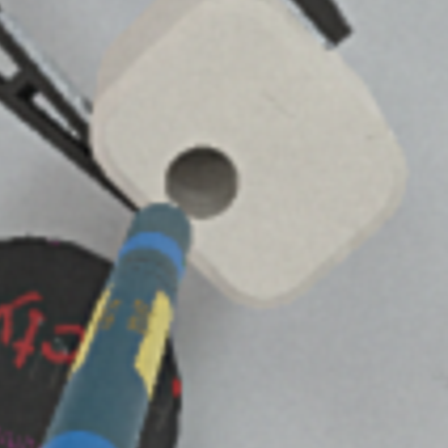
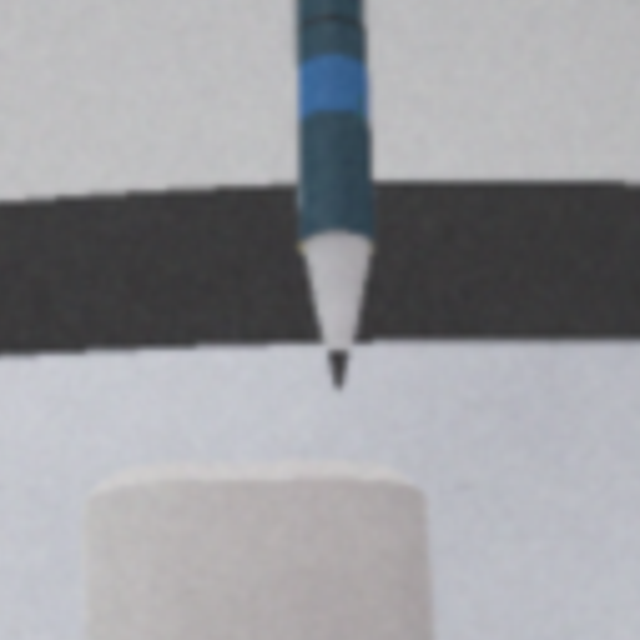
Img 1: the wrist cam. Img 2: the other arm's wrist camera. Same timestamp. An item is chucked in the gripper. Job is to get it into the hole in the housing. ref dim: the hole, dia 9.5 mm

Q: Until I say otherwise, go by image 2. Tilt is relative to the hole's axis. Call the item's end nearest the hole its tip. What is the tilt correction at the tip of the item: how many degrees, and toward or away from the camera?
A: 3° toward the camera
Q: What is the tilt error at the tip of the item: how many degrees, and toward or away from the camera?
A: 3° away from the camera
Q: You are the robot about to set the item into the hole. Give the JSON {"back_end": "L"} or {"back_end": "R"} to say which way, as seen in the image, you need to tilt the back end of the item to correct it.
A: {"back_end": "L"}
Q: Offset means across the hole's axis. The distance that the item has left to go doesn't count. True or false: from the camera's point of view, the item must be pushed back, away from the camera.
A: True
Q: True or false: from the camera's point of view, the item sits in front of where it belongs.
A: True
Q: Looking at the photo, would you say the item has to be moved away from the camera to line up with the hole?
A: Yes
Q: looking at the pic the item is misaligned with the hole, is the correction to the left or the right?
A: to the left
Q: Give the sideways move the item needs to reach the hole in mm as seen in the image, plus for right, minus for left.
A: -3 mm
